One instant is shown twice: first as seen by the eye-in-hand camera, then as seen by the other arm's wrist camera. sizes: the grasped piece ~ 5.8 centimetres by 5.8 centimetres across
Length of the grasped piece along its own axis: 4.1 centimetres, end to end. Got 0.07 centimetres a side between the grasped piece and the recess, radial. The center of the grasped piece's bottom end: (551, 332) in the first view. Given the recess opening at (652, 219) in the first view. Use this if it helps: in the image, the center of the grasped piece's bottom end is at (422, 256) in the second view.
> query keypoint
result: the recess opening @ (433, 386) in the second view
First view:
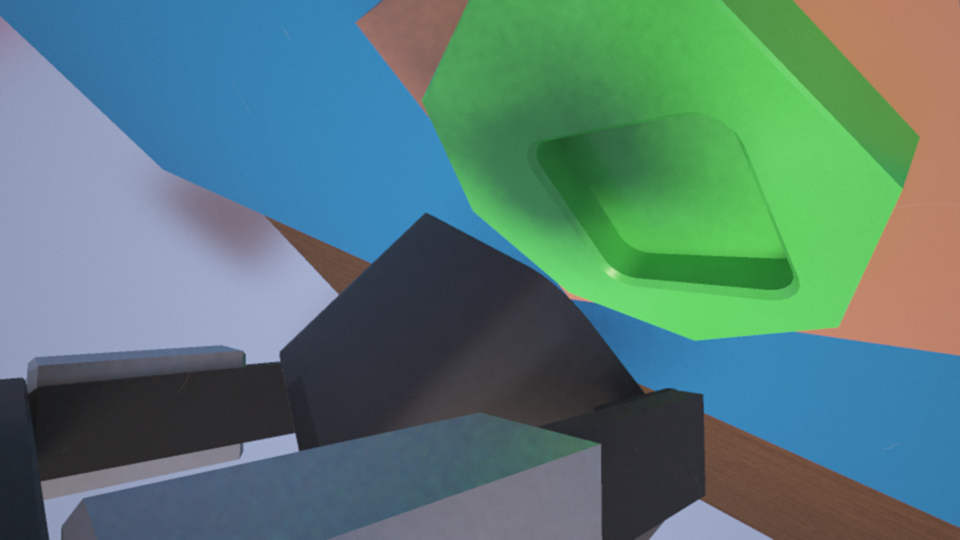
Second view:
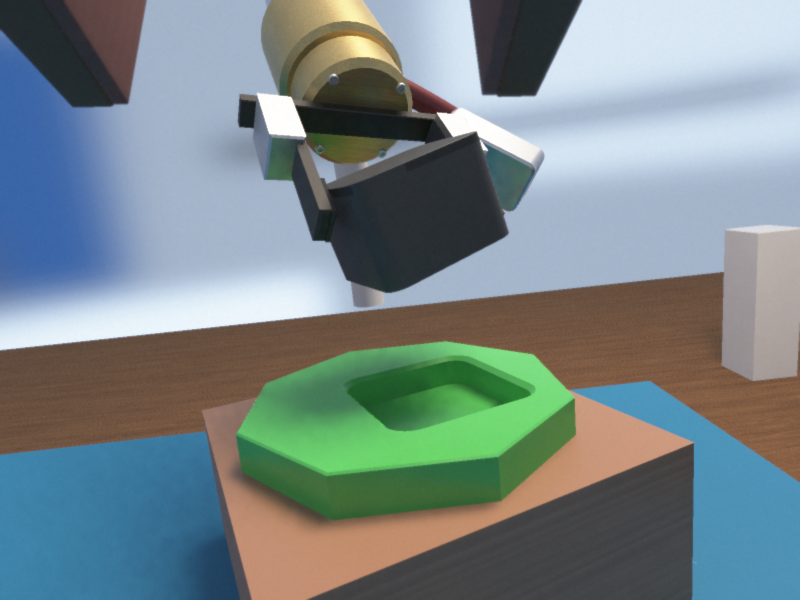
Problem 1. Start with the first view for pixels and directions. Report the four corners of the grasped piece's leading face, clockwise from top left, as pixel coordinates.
(416, 206), (560, 282), (717, 486), (547, 355)
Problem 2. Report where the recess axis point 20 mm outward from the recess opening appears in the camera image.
(620, 274)
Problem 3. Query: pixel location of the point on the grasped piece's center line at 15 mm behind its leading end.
(500, 386)
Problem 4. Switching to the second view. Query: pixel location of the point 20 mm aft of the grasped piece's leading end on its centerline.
(406, 212)
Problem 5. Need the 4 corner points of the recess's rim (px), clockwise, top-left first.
(341, 383), (458, 354), (540, 390), (398, 433)
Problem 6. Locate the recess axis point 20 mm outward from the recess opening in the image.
(429, 339)
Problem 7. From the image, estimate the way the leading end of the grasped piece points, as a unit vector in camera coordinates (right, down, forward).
[0.35, 0.89, 0.30]
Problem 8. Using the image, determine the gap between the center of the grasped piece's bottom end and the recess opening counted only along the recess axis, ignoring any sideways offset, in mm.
50.6
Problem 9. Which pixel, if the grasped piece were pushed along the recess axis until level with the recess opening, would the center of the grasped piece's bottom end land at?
(433, 369)
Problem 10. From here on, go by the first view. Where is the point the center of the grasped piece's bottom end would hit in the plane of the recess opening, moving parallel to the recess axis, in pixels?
(655, 165)
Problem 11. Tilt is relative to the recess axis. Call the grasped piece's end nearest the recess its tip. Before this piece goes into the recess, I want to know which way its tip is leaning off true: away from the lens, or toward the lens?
Toward the lens
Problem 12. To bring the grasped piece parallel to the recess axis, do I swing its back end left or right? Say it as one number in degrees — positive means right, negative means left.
12
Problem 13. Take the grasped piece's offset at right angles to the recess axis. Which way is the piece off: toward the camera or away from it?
Toward the camera, 19.7 mm.
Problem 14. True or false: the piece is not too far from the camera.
True
